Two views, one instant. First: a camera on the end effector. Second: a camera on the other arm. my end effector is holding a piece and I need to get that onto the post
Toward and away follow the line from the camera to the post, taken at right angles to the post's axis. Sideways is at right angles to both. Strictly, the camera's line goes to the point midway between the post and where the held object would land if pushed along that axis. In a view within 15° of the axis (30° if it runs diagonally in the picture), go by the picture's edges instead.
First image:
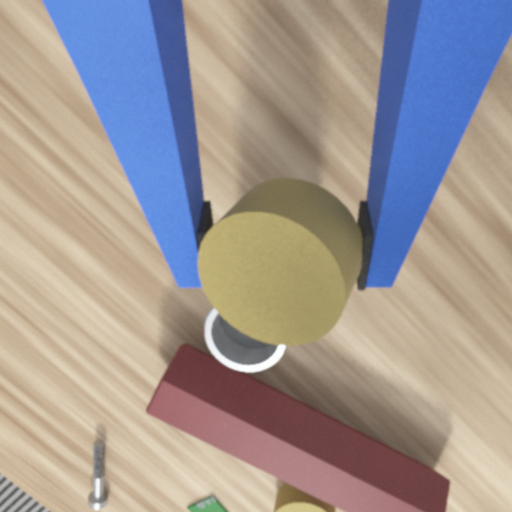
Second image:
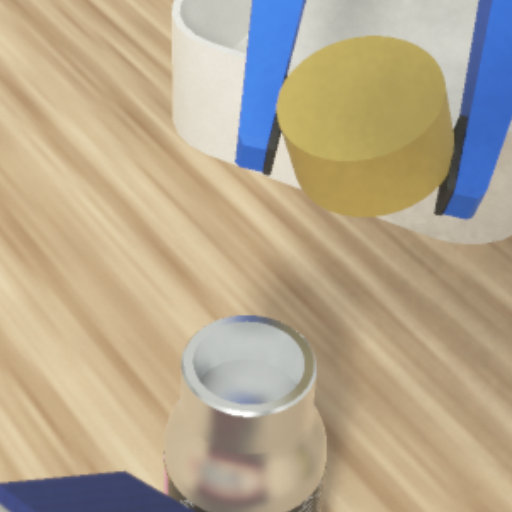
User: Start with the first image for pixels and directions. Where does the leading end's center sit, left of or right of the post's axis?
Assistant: Right
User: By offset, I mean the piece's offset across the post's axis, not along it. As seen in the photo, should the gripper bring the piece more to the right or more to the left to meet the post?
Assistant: It should bring it more to the left.
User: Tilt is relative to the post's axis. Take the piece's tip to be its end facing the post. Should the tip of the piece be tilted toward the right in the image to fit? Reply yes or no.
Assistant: no
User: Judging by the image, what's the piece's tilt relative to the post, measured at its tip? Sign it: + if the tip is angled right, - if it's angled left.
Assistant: 8°
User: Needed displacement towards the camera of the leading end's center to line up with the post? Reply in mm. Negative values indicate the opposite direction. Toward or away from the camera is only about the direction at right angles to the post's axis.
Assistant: -43.7
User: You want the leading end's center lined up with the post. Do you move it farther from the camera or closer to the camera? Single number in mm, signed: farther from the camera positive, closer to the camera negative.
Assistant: 43.7
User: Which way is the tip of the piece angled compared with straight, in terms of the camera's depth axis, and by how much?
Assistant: Toward the camera, 16°
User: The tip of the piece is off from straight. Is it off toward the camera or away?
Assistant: toward
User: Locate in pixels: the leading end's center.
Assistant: [295, 244]
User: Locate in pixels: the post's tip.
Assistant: [245, 335]
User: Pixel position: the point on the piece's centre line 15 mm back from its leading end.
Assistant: [273, 276]
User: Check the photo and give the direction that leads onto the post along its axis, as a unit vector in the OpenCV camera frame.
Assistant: [0.12, -0.38, 0.92]
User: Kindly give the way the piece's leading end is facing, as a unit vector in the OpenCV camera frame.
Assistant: [0.33, -0.54, 0.77]
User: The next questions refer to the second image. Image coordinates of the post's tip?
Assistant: [248, 361]
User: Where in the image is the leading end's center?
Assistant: [373, 154]
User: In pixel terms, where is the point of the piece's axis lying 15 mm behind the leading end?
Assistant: [362, 107]
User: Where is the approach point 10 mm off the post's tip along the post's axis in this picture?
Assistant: [250, 328]
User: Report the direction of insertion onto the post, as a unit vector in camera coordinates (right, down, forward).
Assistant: [0.01, 0.75, 0.66]
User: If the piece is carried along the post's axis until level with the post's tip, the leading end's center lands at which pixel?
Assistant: [363, 246]
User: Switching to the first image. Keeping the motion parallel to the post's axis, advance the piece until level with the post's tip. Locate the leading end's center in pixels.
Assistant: [305, 217]
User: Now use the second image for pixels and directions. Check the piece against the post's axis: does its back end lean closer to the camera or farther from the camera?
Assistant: Closer
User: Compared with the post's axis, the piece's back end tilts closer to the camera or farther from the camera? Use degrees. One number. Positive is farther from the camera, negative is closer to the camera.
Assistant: -11
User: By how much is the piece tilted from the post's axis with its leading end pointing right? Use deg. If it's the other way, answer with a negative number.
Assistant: 14
